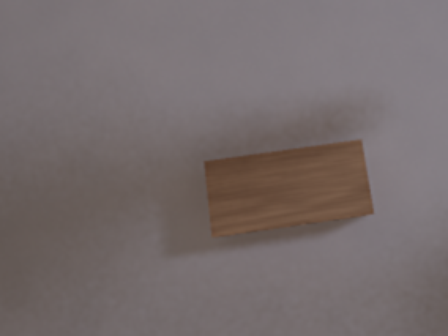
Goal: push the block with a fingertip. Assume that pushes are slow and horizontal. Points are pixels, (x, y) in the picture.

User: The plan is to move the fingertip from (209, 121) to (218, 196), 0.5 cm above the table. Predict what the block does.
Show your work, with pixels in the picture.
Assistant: In the picture, it goes mostly down.
The center of mass is at (288, 189).
The push's line passes left of the center of mass.
Pushing down, left of the center of mass, turns it counterclockwise.
Answer: It slides, and turns counterclockwise by about 25° (seen from above).
